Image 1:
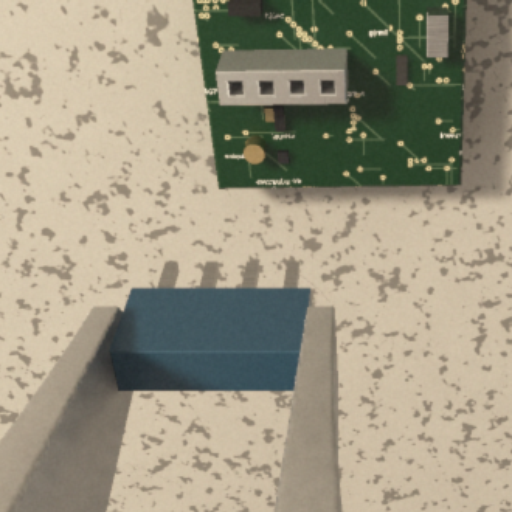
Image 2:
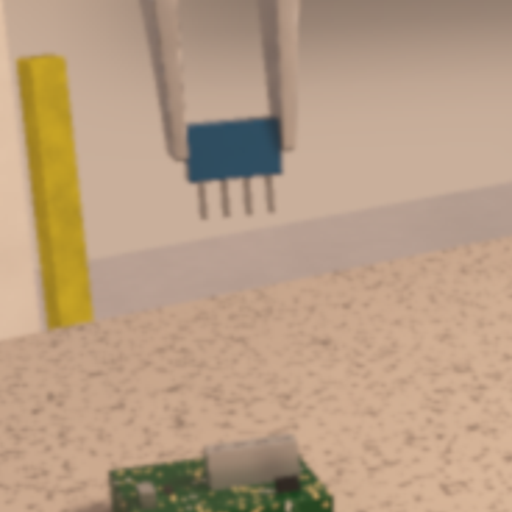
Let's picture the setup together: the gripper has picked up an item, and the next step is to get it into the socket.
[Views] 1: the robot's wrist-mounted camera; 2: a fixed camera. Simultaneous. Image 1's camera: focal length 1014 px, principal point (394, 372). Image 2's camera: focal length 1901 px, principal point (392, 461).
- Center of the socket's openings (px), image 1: (281, 88)
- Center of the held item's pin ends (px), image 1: (232, 266)
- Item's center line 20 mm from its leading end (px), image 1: (219, 326)
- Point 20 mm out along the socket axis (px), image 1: (274, 121)
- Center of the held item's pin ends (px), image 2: (237, 215)
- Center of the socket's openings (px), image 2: (250, 442)
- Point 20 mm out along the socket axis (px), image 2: (245, 389)
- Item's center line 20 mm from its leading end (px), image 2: (233, 158)
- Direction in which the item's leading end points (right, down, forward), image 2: [0.06, 0.95, 0.31]
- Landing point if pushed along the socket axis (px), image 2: (256, 440)
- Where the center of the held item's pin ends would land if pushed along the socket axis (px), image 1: (272, 93)
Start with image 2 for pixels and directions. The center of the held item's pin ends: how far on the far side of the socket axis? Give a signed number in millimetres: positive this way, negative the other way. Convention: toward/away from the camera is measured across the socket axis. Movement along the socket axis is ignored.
+1.8
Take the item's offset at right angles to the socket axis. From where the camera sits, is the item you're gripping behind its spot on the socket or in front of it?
Behind
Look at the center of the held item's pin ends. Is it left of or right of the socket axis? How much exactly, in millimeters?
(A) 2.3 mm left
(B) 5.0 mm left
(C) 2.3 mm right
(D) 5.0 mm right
C
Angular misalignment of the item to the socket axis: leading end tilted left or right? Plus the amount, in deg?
0°
